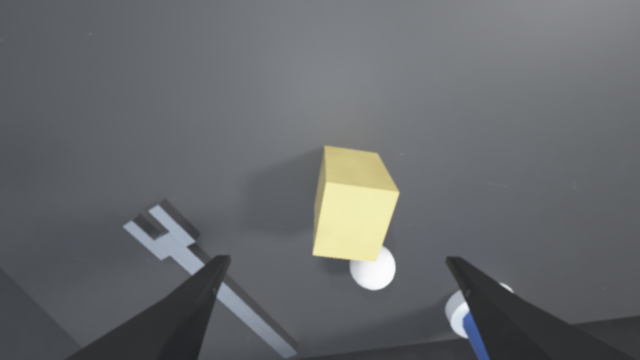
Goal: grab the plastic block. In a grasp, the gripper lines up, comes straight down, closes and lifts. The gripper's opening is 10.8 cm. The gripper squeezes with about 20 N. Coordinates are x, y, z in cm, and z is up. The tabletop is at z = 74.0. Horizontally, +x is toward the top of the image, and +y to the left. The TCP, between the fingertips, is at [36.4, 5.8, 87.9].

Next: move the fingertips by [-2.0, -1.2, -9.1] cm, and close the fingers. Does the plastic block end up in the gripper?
Yes.

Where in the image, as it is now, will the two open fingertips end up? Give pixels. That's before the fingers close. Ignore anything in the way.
[281, 199] and [407, 200]

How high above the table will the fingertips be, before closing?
4.8 cm

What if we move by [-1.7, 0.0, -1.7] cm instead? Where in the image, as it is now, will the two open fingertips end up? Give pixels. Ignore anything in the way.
[243, 259] and [427, 260]

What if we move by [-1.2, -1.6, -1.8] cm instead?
[270, 251] and [454, 252]

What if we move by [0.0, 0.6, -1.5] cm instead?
[227, 238] and [422, 239]

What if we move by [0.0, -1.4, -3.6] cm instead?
[271, 216] and [443, 217]
